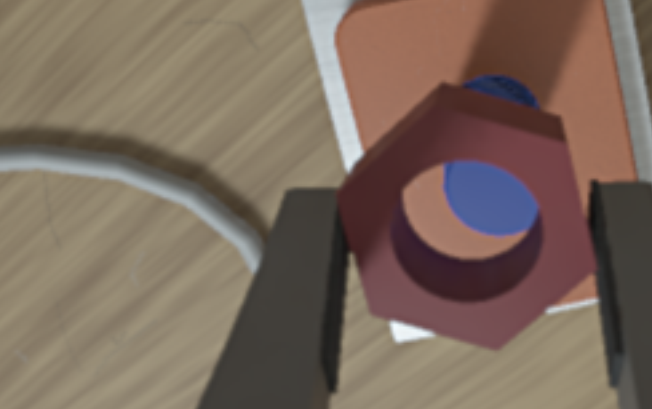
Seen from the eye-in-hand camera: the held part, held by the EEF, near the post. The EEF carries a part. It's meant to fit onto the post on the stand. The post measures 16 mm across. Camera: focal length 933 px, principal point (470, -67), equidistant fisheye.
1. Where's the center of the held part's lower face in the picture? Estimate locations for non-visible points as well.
(471, 195)
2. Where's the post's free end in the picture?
(501, 186)
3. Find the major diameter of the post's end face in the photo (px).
107 px
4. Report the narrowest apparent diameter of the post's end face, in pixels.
97 px
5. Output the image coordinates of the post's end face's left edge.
(447, 190)
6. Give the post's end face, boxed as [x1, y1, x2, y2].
[447, 136, 554, 234]
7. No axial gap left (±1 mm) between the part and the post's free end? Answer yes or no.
No
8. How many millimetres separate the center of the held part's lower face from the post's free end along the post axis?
12 mm
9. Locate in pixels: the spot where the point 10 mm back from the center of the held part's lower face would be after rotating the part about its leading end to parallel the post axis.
(472, 230)
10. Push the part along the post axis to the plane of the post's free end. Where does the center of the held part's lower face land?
(470, 161)
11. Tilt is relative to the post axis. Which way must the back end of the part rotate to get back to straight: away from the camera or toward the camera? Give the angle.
Away from the camera, 5°
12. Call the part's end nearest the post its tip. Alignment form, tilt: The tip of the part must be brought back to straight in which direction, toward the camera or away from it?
The tip must be brought back 5° toward the camera.
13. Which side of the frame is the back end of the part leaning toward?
Left
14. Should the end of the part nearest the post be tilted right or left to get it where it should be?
left
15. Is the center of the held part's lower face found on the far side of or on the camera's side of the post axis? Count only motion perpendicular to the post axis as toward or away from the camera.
Camera's side
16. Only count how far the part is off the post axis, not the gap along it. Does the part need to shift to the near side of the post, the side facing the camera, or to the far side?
far
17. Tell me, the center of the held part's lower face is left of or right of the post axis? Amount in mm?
Left, 4 mm
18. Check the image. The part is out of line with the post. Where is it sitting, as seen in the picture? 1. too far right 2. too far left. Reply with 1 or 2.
2
